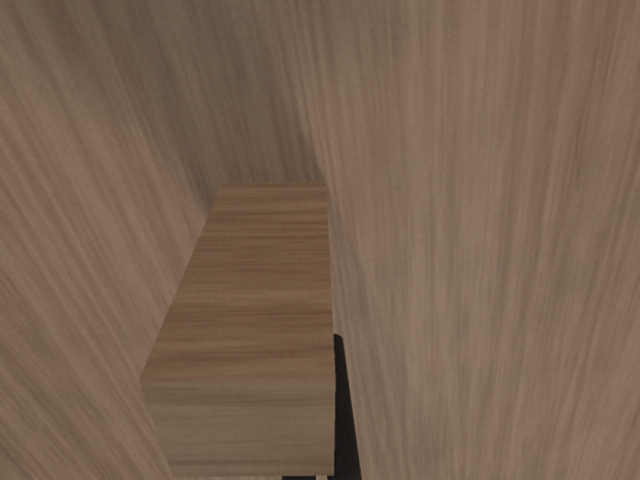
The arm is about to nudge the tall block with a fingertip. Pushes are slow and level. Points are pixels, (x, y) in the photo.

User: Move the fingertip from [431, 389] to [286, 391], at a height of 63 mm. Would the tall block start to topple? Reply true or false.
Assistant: true

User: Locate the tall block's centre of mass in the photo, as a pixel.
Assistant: [266, 297]
